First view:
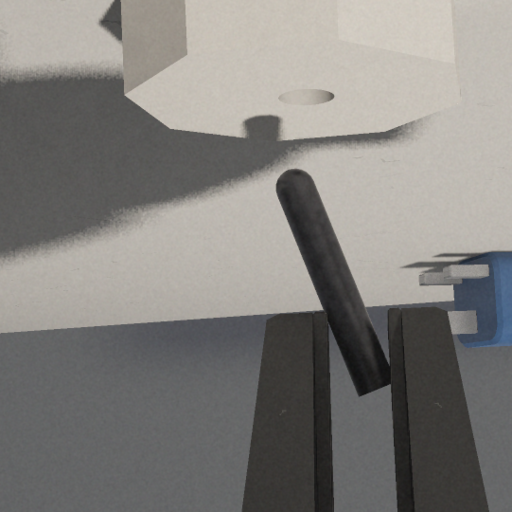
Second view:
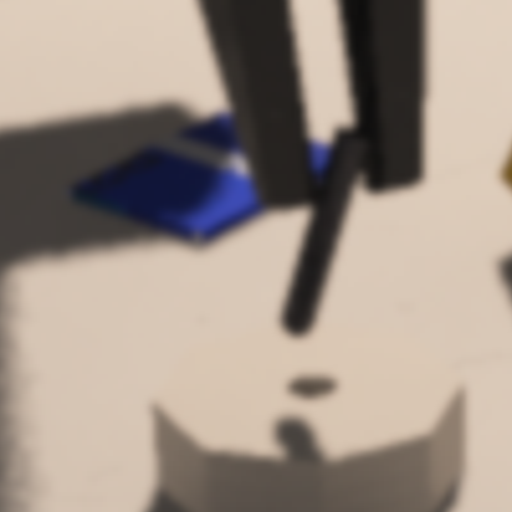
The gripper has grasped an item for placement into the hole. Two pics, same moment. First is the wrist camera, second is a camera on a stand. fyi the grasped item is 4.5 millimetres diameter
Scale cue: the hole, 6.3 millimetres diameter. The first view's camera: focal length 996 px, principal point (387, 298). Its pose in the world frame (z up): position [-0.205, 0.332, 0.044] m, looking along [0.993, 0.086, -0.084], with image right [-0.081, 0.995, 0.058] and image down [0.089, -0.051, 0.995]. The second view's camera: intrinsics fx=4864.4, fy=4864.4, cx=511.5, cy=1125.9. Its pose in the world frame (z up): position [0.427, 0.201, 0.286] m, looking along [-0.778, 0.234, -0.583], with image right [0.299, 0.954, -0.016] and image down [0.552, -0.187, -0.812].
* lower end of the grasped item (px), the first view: (288, 170)
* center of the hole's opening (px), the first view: (306, 97)
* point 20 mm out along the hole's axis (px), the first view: (315, 274)
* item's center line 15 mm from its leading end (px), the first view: (338, 293)
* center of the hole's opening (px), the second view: (312, 386)
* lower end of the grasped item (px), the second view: (293, 335)
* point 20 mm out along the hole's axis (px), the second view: (305, 237)
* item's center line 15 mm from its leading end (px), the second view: (326, 221)
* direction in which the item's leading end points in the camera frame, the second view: [-0.29, 0.84, 0.46]
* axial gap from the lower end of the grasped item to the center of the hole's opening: 8 mm
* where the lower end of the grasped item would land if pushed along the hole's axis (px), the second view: (295, 394)
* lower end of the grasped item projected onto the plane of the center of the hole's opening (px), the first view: (284, 101)

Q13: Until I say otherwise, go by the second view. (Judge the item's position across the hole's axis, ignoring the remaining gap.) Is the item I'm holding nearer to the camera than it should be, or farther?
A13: It's nearer than it should be.

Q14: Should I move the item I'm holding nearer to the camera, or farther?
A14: I should move it farther.

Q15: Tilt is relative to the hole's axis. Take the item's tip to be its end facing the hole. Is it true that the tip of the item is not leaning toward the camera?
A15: No

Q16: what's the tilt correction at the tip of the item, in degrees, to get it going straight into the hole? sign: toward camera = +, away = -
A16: -6°

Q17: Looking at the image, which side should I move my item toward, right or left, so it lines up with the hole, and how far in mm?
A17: Right, 2 mm

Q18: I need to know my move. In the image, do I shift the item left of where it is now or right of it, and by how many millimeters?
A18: Right of it, 2 mm

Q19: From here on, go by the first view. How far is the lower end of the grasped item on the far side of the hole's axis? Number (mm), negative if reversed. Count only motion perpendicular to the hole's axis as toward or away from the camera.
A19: 1

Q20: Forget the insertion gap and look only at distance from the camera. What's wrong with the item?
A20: Too far from the camera.

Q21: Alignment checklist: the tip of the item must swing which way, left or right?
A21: right

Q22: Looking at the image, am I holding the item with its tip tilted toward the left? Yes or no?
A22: Yes
